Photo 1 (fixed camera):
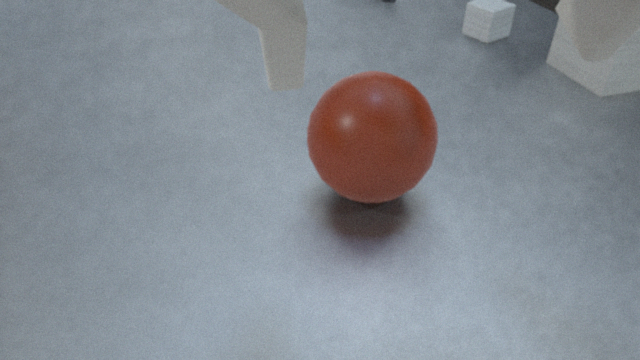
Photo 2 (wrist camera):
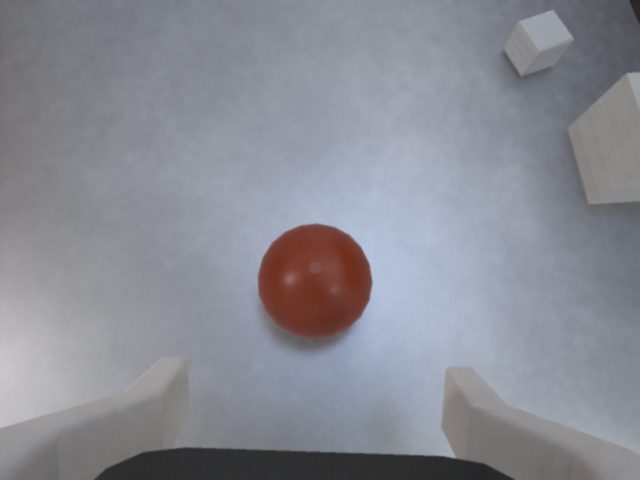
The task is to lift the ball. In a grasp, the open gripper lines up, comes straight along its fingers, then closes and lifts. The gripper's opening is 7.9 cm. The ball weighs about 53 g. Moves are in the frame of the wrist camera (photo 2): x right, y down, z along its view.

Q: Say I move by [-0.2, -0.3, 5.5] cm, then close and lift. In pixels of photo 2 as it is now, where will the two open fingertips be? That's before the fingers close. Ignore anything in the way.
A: [225, 338] and [402, 344]

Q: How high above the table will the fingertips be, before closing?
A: 3.7 cm

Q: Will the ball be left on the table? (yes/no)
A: yes
